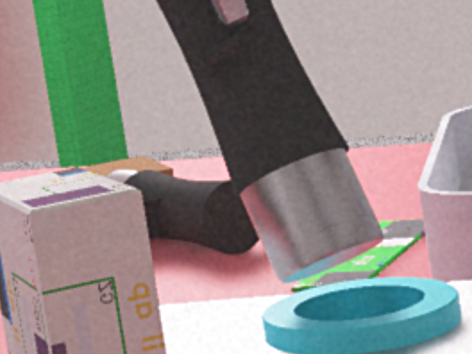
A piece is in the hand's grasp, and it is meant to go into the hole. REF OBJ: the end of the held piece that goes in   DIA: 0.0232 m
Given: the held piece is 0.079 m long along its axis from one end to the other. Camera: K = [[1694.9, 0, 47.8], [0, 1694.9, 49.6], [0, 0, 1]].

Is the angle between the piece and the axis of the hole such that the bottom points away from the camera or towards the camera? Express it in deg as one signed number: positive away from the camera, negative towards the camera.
-19

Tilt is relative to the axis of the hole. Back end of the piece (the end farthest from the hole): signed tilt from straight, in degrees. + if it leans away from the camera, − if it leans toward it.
19°

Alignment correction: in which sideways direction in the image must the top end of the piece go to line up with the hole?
Right

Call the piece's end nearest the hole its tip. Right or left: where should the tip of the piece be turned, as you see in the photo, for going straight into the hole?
left
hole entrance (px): [358, 302]
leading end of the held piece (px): [332, 261]
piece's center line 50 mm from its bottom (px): [233, 41]
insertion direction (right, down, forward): [0.16, 0.98, 0.07]
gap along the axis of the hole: 9 mm
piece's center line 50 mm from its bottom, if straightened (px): [294, 16]
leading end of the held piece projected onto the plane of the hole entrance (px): [339, 306]
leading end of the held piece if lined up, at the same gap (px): [351, 258]
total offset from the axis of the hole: 4 mm
